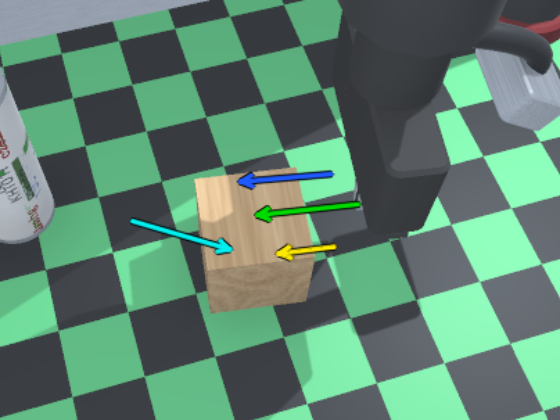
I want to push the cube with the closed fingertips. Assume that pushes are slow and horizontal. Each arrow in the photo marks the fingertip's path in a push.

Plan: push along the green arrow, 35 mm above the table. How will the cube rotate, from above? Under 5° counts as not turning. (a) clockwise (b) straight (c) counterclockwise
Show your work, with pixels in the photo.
The push goes from (358, 204) to (257, 215).
In the photo, it goes mostly left.
The center of mass is at (252, 242).
The push's line passes above the center of mass.
Pushing left, above the center of mass, turns it counterclockwise.
Answer: c
